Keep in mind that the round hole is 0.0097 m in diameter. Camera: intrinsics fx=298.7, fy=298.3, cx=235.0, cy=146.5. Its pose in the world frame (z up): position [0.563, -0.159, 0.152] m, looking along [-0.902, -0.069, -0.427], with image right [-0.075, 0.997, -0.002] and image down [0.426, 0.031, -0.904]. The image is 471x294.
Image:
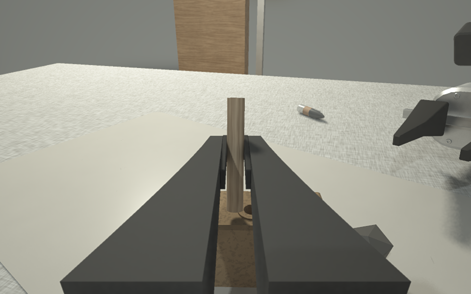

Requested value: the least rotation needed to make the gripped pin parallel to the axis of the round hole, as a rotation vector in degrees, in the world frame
[-1, 18, 0]
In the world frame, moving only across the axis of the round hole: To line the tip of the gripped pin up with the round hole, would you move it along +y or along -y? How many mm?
+y, 9 mm
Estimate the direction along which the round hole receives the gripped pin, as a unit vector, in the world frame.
[0.00, 0.00, -1.00]
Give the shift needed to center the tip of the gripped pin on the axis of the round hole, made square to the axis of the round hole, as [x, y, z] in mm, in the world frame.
[-6.6, 9.4, 0.0]
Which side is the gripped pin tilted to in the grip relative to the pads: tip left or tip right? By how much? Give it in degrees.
left, 1°
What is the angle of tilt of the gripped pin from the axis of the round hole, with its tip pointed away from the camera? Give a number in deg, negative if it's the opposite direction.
-18
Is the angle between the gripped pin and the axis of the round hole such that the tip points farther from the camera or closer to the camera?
closer
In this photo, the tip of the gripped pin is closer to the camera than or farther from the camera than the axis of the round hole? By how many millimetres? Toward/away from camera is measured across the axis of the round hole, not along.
closer, 6 mm
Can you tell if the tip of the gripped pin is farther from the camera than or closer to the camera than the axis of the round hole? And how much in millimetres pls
closer, 6 mm
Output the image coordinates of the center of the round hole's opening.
(252, 209)
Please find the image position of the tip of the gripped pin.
(234, 209)
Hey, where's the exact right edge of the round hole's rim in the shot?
(260, 209)
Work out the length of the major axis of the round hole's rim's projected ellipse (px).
17 px
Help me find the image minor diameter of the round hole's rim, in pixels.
10 px
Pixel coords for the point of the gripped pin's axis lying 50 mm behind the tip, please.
(235, 118)
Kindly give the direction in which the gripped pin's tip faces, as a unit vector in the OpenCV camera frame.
[-0.01, 0.99, 0.12]
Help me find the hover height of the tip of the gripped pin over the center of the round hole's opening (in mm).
4 mm
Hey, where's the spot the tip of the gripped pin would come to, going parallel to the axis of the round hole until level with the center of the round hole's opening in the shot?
(234, 216)
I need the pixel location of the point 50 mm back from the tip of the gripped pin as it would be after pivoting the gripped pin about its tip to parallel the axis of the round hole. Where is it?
(234, 124)
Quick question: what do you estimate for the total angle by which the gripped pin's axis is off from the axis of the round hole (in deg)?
18°
